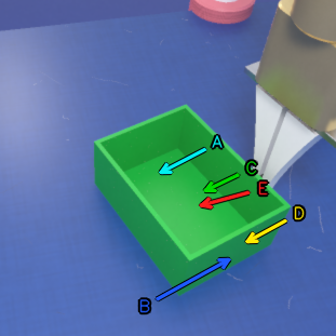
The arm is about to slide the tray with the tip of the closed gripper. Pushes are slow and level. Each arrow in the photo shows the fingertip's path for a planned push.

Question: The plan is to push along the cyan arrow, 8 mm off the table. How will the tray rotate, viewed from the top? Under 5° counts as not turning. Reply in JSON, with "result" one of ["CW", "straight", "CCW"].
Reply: {"result": "CCW"}

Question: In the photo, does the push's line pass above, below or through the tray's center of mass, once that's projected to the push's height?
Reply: Above it

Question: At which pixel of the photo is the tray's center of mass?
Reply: (181, 198)

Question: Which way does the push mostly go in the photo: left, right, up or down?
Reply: left
